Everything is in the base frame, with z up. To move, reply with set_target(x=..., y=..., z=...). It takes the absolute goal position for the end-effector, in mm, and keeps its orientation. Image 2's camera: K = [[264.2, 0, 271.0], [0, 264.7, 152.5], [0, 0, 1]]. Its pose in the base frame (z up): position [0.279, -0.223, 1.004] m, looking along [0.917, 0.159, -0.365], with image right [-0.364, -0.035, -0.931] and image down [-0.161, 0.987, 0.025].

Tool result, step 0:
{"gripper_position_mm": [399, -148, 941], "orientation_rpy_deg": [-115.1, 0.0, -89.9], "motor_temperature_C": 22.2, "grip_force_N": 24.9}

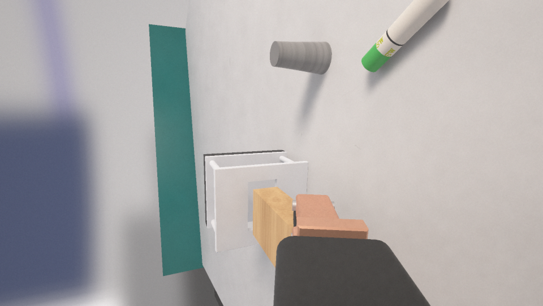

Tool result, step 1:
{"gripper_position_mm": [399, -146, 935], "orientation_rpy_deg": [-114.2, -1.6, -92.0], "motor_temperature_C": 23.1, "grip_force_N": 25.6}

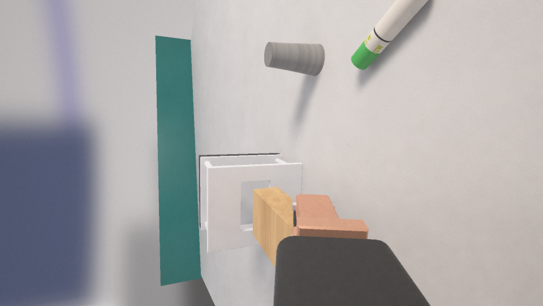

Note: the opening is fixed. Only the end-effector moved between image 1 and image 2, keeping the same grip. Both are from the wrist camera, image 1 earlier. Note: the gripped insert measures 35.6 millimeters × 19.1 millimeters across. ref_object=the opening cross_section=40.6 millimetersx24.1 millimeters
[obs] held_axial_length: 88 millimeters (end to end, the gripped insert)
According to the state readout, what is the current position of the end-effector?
[399, -146, 935]
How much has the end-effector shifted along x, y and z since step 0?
[0, 2, -6]
